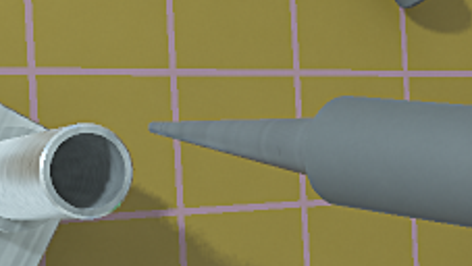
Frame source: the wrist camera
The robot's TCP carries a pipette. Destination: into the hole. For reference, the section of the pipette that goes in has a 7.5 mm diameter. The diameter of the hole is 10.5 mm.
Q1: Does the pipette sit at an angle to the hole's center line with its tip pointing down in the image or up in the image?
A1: Up
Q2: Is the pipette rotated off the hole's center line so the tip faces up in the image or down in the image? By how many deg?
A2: Up, 9.8°
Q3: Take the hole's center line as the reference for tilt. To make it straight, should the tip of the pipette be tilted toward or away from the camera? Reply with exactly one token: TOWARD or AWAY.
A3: AWAY
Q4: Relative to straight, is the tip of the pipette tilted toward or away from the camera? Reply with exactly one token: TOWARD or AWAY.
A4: TOWARD
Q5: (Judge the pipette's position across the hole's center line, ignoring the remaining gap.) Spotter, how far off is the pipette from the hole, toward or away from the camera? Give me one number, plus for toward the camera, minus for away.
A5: -7 mm
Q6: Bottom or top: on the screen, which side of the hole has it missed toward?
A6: top
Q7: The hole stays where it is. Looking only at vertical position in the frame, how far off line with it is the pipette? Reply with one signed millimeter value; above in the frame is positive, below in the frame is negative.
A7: +5 mm
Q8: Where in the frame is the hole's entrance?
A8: (88, 171)
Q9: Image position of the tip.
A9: (152, 127)
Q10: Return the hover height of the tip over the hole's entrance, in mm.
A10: 8 mm
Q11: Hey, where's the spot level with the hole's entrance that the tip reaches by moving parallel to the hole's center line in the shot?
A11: (131, 131)
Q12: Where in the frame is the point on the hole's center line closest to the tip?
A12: (108, 168)
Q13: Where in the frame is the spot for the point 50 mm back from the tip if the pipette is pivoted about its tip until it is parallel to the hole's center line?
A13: (345, 92)
